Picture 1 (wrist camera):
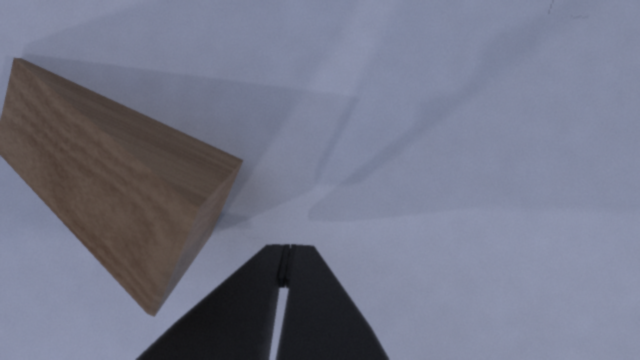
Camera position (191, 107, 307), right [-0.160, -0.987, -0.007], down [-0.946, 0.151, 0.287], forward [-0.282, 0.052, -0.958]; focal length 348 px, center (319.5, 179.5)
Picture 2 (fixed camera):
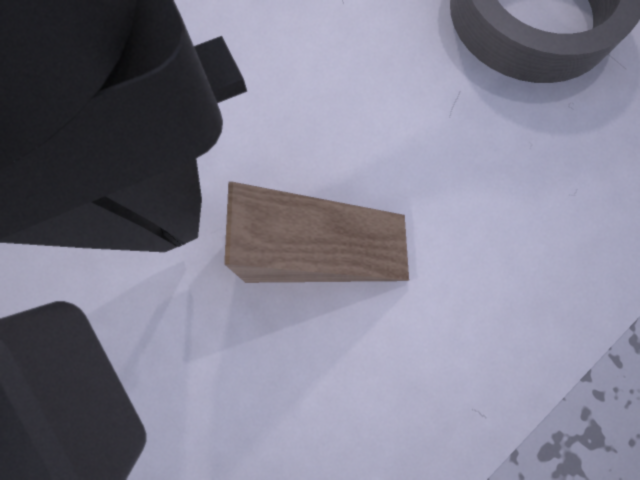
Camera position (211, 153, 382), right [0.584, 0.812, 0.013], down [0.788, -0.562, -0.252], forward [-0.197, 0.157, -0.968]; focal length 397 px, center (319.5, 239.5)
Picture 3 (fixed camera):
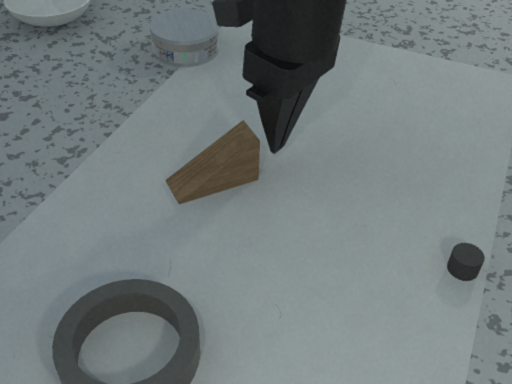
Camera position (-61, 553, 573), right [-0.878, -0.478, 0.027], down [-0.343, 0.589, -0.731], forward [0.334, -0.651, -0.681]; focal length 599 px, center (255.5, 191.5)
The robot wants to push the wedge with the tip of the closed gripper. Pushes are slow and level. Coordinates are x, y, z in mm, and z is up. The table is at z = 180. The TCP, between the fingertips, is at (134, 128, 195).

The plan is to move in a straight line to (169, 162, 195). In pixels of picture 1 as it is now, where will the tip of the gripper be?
(170, 171)

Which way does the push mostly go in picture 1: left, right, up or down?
left

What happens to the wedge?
It slides, and turns counterclockwise by about 5° (seen from above).
